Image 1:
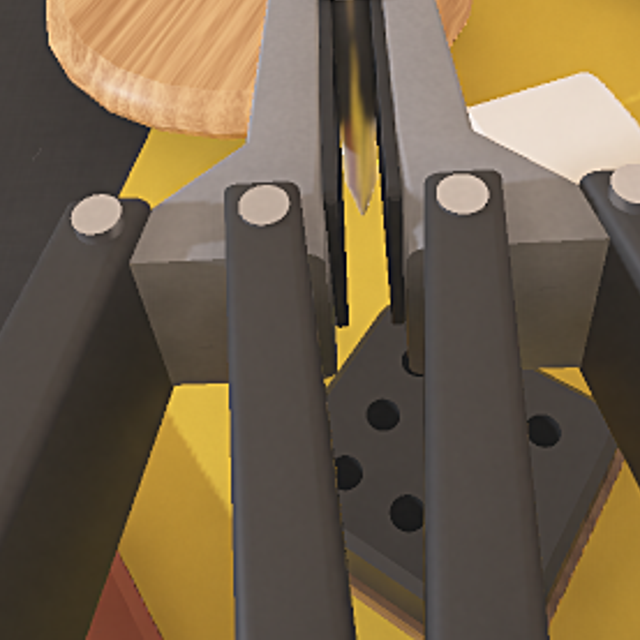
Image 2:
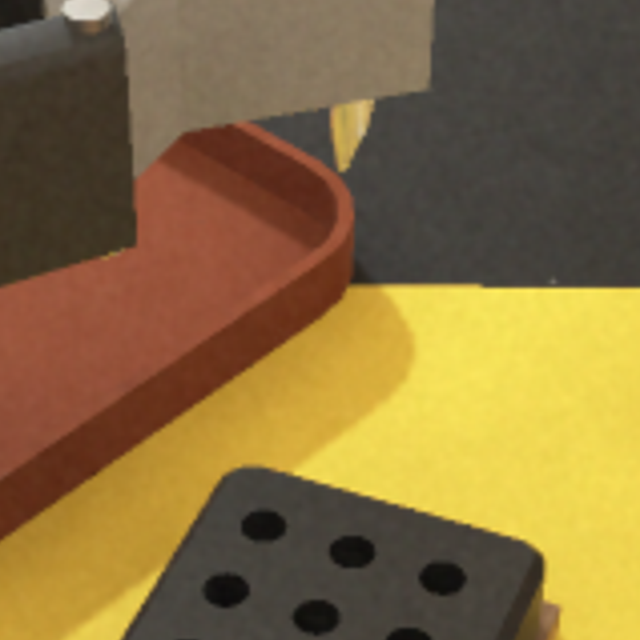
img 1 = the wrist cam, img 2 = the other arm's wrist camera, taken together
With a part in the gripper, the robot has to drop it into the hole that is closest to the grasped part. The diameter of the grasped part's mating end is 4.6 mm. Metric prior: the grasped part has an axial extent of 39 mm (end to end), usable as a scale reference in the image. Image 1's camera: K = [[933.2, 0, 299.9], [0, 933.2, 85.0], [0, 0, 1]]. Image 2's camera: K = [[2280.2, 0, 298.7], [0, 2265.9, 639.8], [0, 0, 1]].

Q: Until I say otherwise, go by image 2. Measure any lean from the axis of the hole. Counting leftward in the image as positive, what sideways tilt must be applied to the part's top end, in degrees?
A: 7°

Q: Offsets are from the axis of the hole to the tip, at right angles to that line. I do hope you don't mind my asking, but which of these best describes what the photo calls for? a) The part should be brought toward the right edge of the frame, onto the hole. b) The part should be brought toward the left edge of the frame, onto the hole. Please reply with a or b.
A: a

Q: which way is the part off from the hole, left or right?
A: left

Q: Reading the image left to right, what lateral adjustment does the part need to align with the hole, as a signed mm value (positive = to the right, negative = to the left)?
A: +2.6 mm

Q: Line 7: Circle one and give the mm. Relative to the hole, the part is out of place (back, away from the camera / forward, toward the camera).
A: Back, away from the camera, 0.7 mm
